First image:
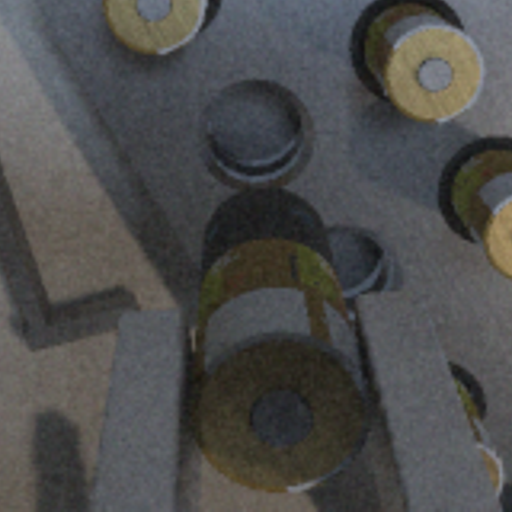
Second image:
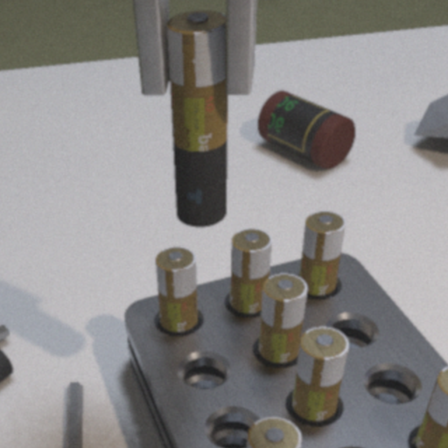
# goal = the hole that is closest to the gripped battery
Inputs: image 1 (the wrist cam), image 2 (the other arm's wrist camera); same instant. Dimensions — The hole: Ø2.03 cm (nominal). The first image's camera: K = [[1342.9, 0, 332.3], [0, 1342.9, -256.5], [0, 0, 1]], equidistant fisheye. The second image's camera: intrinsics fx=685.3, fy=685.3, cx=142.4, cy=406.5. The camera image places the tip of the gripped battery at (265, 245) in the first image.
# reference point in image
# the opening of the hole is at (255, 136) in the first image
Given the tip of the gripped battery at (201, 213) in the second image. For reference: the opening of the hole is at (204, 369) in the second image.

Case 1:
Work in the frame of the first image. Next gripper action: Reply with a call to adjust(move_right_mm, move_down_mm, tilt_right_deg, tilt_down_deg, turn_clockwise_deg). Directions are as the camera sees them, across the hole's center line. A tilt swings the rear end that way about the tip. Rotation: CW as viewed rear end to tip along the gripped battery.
adjust(-0.1, -0.1, 0, 0, 0)
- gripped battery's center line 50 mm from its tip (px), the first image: (276, 364)
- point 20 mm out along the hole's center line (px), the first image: (257, 157)
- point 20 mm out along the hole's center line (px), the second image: (203, 337)
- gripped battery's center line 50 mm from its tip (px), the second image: (198, 73)
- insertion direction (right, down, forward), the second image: [0.08, 0.66, 0.75]
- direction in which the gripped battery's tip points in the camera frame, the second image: [0.08, 0.67, 0.74]
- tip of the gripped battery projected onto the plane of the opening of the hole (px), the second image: (204, 369)
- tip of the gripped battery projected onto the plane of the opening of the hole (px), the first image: (256, 137)
